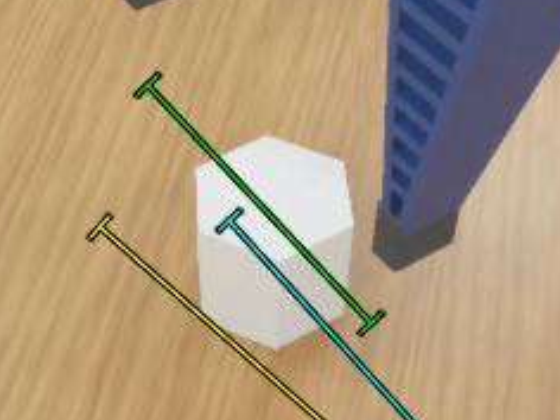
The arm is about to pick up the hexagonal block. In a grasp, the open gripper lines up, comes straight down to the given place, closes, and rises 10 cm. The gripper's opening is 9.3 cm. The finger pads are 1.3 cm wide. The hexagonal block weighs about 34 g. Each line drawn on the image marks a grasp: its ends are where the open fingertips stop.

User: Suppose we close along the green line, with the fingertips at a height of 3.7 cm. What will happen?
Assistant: The fingers miss it, and close on air.
